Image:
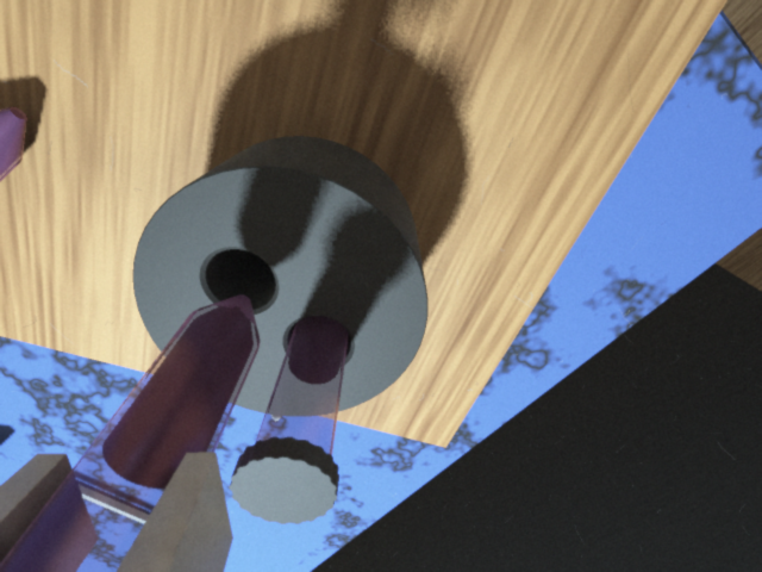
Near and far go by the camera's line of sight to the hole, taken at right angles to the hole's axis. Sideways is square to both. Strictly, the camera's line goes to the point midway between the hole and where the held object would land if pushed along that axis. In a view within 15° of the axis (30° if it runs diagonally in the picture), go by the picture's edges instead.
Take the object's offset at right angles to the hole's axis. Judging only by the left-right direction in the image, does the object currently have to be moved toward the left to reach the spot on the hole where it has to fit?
Yes

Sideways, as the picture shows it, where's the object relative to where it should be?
Too far right
